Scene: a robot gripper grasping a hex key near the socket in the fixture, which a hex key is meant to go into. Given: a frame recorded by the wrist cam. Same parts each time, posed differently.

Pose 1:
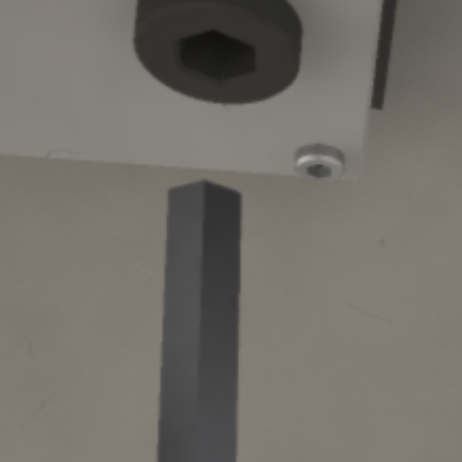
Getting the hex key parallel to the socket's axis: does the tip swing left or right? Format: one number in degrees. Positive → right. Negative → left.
+2.8
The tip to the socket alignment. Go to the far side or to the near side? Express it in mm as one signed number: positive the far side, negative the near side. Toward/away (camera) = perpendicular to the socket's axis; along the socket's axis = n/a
0
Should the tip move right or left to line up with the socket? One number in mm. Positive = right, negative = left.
0
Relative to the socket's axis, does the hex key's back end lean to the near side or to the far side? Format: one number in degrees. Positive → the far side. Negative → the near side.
-1.8
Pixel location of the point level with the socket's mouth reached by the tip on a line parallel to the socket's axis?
[217, 59]
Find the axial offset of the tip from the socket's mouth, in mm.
15

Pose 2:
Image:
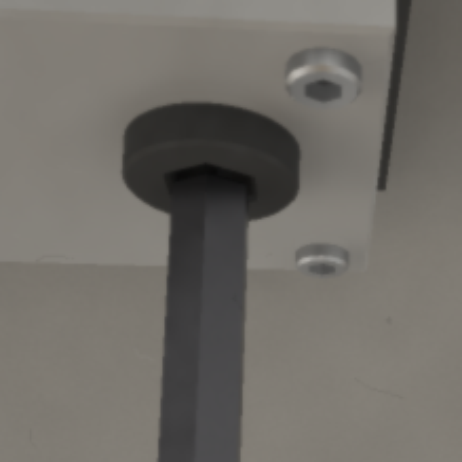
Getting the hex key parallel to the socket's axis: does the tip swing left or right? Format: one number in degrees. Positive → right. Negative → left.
0.0
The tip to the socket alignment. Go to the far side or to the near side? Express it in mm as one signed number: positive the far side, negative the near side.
0
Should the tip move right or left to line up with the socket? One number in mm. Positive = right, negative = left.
0
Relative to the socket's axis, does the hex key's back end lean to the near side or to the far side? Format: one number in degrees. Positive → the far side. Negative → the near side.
0.0
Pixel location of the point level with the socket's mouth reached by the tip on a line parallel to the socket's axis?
[211, 187]
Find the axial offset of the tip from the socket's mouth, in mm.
0

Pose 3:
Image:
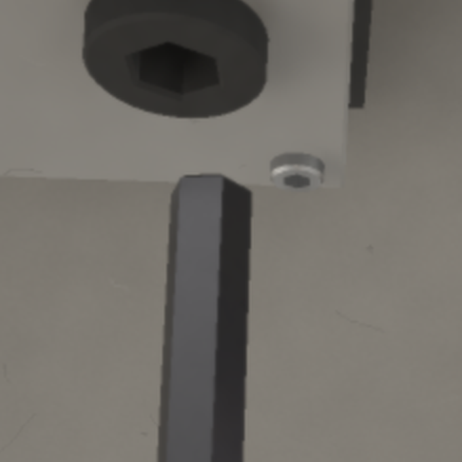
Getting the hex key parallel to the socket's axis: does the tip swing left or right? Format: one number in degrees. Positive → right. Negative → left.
0.0
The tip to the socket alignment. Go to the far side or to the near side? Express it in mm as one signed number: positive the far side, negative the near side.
-4
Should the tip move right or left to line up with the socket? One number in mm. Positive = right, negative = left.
-4
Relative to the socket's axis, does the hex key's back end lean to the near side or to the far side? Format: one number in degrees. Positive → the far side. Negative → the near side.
0.0
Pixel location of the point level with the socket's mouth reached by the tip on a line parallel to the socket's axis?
[215, 104]
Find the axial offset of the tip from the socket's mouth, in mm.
9

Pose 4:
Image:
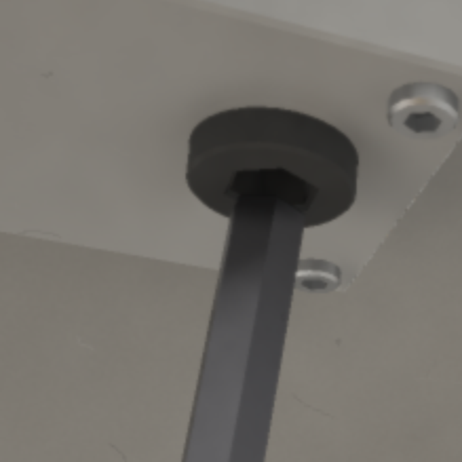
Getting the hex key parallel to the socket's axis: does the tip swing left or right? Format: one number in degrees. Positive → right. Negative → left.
-4.8
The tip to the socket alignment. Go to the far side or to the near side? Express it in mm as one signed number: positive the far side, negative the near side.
-2
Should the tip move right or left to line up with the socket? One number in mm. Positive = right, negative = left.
0
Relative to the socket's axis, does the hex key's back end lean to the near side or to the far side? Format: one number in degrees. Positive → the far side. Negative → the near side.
-3.3
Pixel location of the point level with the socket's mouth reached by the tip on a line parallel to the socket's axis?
[269, 199]
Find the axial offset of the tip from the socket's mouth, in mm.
1

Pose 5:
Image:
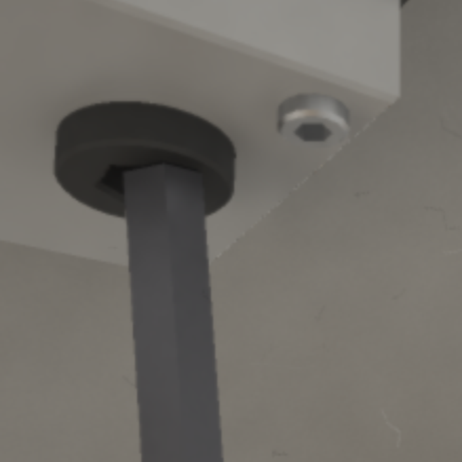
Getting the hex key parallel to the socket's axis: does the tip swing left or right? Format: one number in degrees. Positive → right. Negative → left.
+6.6
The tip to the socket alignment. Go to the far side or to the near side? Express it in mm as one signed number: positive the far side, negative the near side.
+4
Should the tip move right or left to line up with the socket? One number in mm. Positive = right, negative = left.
-1
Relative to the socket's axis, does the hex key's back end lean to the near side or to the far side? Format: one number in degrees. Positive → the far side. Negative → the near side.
+3.9
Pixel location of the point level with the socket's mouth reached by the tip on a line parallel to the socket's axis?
[162, 170]
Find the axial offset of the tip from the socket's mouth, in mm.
1

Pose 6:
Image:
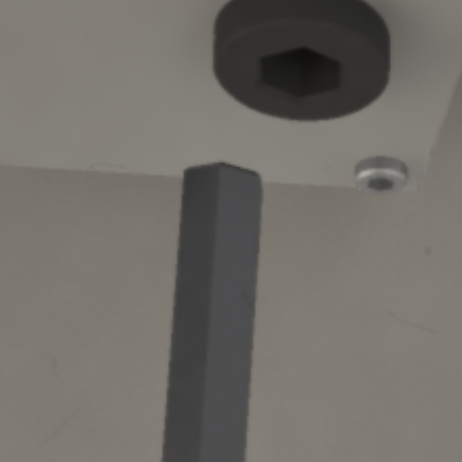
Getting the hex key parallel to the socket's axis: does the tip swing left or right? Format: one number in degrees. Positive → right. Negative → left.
-1.9
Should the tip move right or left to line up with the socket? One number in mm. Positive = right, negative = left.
+7
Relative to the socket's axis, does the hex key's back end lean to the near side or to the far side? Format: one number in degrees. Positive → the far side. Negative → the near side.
+5.2
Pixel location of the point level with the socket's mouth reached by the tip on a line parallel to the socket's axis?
[228, 76]
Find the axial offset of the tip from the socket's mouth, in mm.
10

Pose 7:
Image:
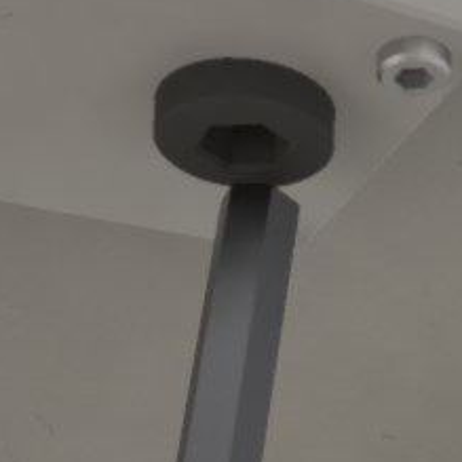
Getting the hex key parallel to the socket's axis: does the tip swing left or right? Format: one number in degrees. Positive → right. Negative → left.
-6.8
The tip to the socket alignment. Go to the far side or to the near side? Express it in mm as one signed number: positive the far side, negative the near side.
-5
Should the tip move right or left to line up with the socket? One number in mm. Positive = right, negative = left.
-2
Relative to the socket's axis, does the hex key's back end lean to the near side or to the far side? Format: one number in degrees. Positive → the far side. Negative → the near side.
-1.3
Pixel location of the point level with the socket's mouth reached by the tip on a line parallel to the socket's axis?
[261, 174]
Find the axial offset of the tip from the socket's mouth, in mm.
3
